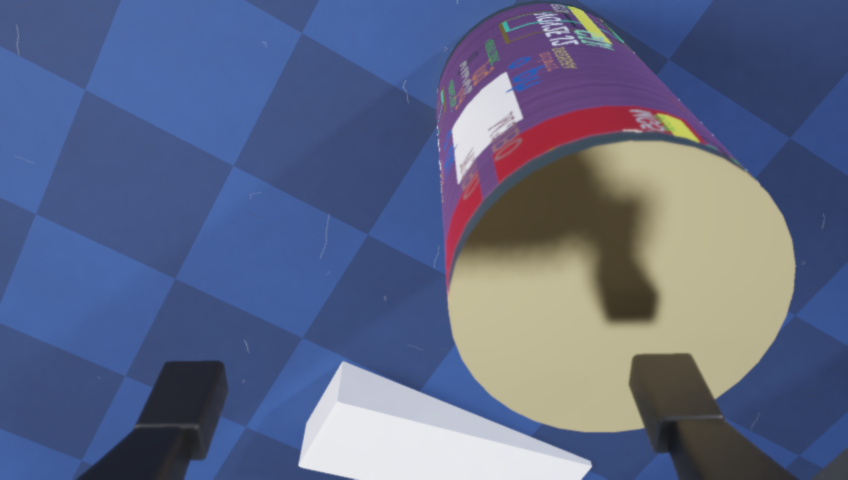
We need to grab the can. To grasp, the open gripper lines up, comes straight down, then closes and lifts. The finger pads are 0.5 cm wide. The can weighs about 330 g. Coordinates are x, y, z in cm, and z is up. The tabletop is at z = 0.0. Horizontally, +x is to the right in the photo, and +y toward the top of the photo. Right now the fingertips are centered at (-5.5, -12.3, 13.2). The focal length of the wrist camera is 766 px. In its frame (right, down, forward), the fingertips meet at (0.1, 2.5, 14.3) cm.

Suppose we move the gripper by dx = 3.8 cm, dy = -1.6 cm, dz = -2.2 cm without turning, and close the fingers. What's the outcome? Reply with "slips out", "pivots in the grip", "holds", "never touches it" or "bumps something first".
slips out
